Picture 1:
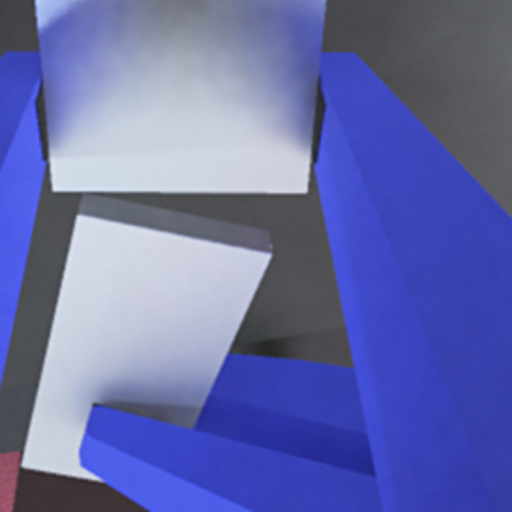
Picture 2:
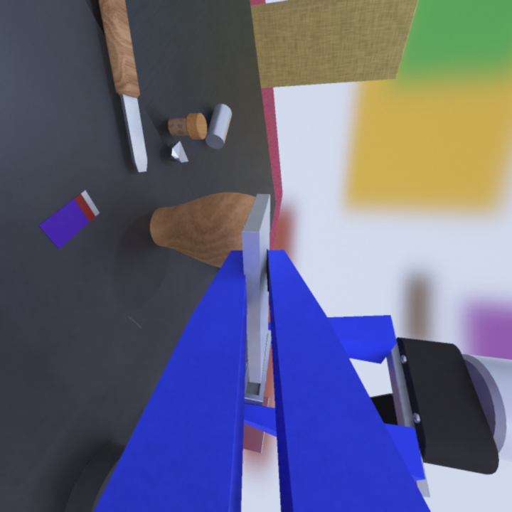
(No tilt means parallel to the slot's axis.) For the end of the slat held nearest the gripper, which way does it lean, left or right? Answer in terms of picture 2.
left

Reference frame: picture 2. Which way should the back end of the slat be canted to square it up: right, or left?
It should be canted right.

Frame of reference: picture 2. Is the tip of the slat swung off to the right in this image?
Yes.

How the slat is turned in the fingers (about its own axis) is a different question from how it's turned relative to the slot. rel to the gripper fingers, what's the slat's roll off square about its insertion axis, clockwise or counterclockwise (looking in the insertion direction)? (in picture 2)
clockwise

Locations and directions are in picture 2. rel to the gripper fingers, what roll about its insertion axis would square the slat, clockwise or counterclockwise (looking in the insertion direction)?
counterclockwise

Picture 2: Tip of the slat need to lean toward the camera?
No

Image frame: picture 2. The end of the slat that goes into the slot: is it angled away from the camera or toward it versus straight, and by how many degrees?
Toward the camera, 13°

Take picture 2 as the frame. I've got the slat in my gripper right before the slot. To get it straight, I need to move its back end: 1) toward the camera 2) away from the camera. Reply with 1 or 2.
1
